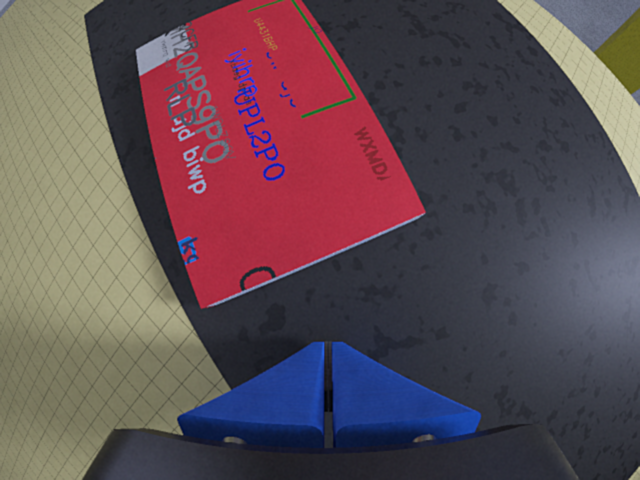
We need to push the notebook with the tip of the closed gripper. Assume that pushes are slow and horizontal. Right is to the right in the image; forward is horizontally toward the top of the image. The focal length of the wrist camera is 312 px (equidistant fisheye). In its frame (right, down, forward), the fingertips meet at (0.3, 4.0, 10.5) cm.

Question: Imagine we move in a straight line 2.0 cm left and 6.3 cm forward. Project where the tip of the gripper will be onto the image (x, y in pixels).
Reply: (273, 179)

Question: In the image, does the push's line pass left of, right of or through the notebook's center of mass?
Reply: Through it

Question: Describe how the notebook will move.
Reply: It slides along with almost no turn.

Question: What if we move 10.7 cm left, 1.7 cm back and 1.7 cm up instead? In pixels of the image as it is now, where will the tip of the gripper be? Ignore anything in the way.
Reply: (63, 373)

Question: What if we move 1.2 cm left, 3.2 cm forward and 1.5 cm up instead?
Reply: (289, 259)

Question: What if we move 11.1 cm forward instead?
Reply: (326, 74)
